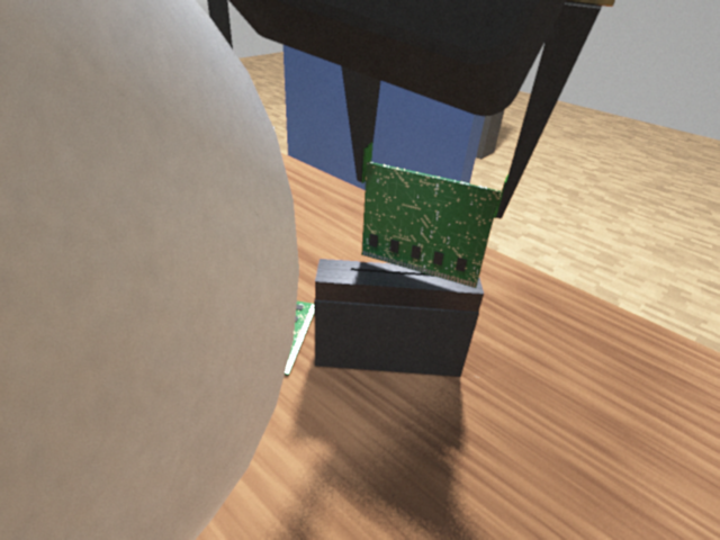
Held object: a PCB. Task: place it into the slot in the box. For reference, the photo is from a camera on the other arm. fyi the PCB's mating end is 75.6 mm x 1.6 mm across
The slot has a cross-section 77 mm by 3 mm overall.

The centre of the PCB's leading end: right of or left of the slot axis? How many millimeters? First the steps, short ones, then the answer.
Bottom at (416, 270), slot at (411, 273)
Gap along the axis ≈ 4.1 mm
Pushed straight in, it lands at (415, 275)
Its miss has a component of 5.1 px right
Scale that way ≈ 1.59 px/mm
Offset = 5.1 / 1.59 = 3.2 mm
=> 3.2 mm right

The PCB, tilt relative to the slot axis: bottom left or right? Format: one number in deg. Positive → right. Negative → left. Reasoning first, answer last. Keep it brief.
Bottom at (416, 270)
50 mm back along its center line: (427, 198)
If it were straight, that would be at (428, 199)
The difference has a component of 1.3 px left
At about 1.8 px/mm, that's 1.3 / 1.8 = 0.7 mm
Its top leans asin(0.7 / 50) = 1° that way, so its bottom points right
=> +1

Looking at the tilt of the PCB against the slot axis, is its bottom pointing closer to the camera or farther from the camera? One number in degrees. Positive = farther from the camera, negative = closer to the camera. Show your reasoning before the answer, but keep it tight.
If it were straight, the PCB would be seen about 54° from end-on
It's seen about 55° from end-on
Its top leans 55 - 54 = 1° farther from the camera, so its bottom points closer to the camera
=> -1

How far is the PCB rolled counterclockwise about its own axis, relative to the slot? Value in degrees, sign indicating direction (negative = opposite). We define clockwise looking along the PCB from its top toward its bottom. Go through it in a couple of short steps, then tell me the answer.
Across its bottom, its midline runs from (363, 255) to (473, 287)
Matched to the slot, that would run from (359, 267) to (474, 274)
So it's rolled about 22° clockwise
=> -22
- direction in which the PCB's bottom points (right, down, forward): [-0.05, 0.81, 0.58]
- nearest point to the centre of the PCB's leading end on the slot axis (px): (411, 268)
